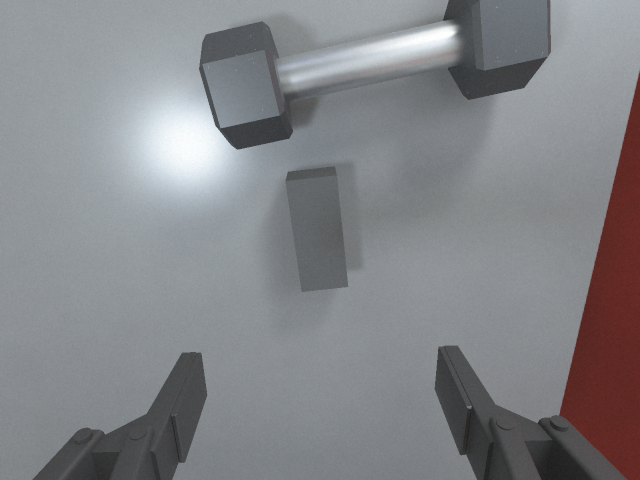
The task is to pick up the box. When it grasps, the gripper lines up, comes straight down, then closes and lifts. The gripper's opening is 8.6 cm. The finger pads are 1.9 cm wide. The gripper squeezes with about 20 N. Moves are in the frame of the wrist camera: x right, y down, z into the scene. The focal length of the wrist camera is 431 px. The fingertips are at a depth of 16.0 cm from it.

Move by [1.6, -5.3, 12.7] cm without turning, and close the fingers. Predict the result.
It's held firmly, and lifts cleanly.

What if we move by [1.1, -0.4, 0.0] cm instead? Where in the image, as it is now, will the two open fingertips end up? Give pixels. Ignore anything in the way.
[234, 363] and [465, 357]

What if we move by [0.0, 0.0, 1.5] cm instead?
[214, 362] and [426, 357]

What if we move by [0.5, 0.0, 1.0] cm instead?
[223, 366] and [441, 360]

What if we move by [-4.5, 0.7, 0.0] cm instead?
[83, 393] and [315, 387]
